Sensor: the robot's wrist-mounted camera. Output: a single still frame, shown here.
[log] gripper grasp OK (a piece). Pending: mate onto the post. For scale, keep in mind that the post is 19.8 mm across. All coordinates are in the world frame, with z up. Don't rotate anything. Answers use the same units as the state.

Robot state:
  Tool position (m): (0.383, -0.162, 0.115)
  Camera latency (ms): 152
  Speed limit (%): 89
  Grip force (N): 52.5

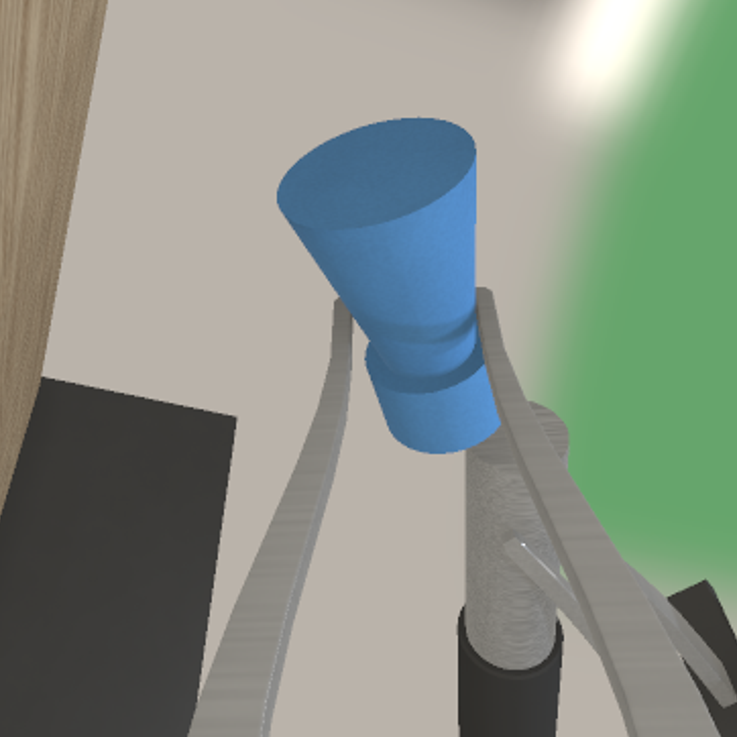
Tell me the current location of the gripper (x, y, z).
(0.383, -0.162, 0.115)
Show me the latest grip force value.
52.5 N
